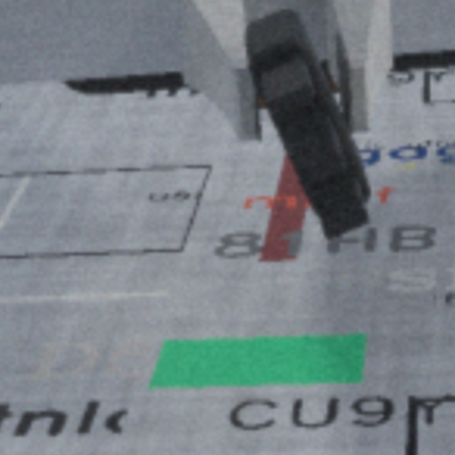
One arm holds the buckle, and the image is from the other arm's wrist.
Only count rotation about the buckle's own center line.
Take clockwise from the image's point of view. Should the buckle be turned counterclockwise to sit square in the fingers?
no
